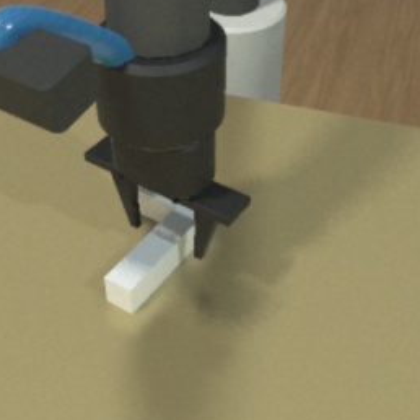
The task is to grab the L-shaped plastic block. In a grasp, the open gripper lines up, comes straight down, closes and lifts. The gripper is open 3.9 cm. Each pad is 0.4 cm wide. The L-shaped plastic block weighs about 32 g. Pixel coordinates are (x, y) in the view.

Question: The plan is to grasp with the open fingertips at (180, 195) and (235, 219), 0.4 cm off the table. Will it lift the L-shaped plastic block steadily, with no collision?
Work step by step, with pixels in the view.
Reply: Way in: clear.
Between the pads: nothing. They close 0.4 cm to the side of it.
Answer: No
